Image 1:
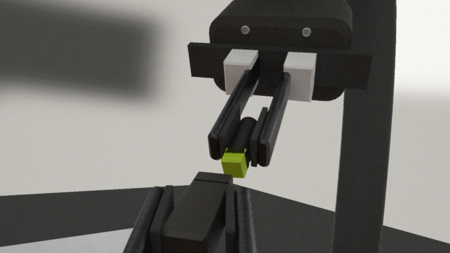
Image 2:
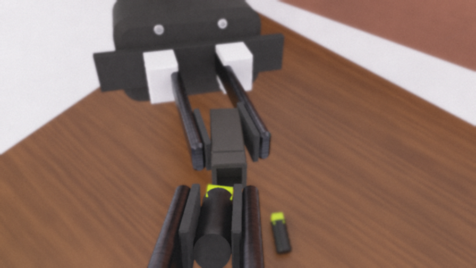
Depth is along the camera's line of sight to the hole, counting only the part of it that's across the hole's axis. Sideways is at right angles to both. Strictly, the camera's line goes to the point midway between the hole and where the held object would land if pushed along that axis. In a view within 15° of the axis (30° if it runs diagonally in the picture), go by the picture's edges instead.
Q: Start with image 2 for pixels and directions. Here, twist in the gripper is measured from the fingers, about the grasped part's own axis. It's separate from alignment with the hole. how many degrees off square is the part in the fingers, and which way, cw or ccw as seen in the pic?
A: 7° cw
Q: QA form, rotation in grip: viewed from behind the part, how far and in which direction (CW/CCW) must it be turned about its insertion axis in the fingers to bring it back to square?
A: 7° CCW
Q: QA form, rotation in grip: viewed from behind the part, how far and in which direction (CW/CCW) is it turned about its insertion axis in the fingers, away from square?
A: 7° CW
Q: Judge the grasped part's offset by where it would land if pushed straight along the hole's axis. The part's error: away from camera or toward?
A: Toward the camera.
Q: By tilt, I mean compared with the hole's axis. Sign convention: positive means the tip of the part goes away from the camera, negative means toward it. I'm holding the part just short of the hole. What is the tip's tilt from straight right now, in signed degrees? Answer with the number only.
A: 17
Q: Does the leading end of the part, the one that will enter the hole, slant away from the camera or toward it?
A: away
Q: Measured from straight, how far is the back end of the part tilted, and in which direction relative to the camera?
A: 17°, toward the camera
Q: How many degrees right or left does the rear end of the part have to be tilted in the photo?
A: 5° right.
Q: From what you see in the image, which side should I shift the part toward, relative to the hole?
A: The right
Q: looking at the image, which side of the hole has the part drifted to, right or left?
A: left
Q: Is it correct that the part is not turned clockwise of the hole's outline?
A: No
